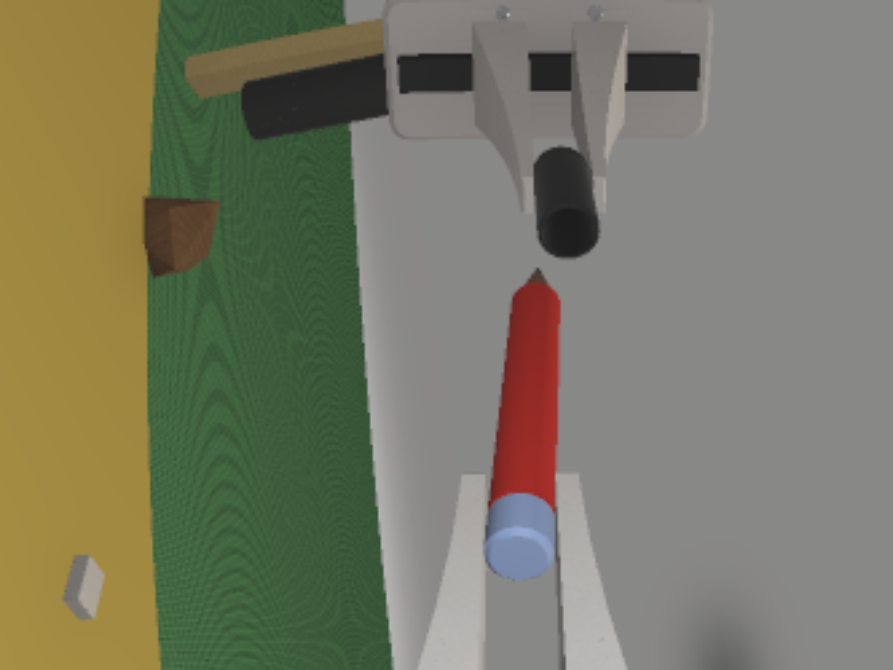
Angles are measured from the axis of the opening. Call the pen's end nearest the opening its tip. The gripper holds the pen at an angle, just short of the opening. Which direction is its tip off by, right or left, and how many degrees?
Right, 3 degrees
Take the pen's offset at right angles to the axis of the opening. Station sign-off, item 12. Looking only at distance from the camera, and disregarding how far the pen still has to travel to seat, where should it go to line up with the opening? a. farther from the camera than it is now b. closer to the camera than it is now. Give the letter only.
a
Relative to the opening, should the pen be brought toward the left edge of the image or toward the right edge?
It should be brought toward the right edge.
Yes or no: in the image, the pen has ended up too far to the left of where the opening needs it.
Yes
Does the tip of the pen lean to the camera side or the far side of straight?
It leans to the far side, by 5°.
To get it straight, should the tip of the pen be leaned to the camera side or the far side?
Lean it 5° to the camera side.
